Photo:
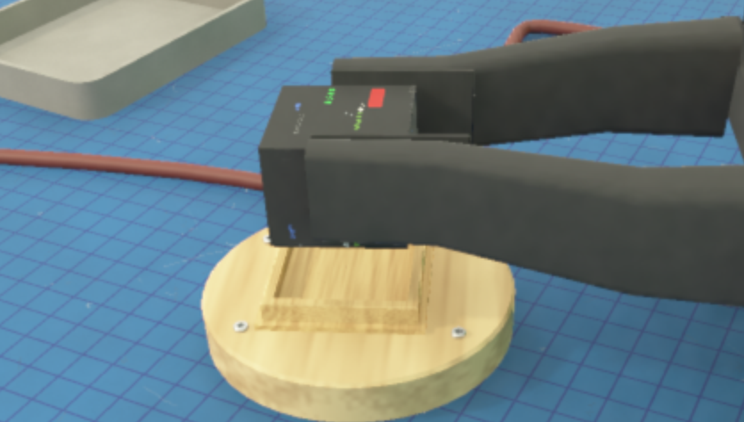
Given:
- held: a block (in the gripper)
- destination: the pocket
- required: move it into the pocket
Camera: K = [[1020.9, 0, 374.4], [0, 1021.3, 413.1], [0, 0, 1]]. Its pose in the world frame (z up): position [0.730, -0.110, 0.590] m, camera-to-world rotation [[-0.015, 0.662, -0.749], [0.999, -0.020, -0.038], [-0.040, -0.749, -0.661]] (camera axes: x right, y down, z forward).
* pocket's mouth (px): (347, 262)
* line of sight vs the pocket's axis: 57 degrees
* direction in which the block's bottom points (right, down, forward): [0.04, 0.75, 0.66]

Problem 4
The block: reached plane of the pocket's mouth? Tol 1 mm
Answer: no
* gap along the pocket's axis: 22 mm
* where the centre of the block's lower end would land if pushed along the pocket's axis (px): (351, 281)
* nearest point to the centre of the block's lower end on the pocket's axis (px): (343, 193)

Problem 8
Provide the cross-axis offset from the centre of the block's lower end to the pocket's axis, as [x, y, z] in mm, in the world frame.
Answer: [-9.9, -1.4, 0.0]

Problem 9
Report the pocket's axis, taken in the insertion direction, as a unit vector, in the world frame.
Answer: [0.00, 0.00, -1.00]

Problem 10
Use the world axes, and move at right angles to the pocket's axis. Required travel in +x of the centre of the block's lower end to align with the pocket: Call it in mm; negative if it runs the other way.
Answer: -10

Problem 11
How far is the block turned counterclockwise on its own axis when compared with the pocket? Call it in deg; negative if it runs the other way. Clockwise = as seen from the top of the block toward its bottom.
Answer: 0

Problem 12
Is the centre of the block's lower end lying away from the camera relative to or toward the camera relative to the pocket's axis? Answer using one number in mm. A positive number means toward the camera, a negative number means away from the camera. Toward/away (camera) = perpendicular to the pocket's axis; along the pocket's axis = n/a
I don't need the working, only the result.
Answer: +10

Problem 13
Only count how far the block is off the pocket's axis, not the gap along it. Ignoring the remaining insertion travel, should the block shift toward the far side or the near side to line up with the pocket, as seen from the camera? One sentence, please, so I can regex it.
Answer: It should shift toward the far side.

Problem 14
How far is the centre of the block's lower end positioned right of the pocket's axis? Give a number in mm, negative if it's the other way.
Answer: +1

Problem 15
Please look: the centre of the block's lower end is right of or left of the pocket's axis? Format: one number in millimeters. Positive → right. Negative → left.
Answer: +1

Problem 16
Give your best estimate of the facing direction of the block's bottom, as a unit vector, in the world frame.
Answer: [0.00, 0.00, -1.00]
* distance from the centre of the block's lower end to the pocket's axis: 10 mm
